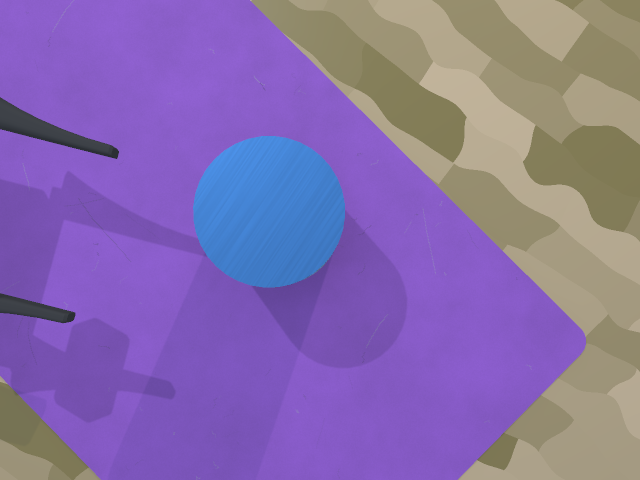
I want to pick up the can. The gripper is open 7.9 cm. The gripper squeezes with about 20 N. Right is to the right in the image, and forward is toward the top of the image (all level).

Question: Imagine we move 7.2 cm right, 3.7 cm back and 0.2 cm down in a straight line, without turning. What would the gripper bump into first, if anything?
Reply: The can
